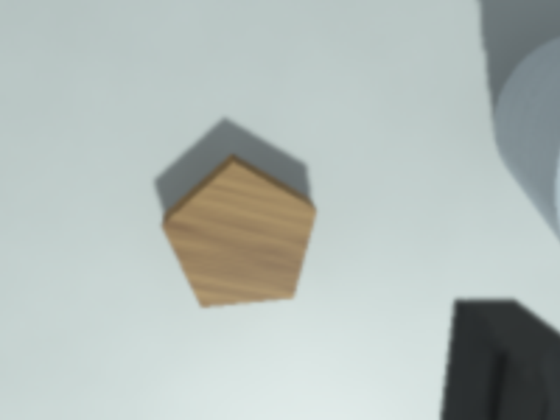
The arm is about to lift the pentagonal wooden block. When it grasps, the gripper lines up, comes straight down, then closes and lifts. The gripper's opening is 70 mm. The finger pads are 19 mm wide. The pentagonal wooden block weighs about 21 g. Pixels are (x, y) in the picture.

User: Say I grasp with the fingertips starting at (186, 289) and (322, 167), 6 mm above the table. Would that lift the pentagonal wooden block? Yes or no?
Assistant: Yes
